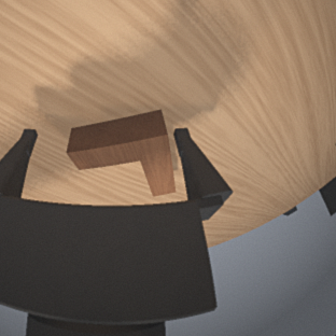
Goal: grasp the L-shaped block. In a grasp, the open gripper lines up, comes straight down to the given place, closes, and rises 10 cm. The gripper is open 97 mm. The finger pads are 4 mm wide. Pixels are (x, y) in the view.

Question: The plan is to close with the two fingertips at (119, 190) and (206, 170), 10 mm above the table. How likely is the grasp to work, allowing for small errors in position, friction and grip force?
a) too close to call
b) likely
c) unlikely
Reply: a
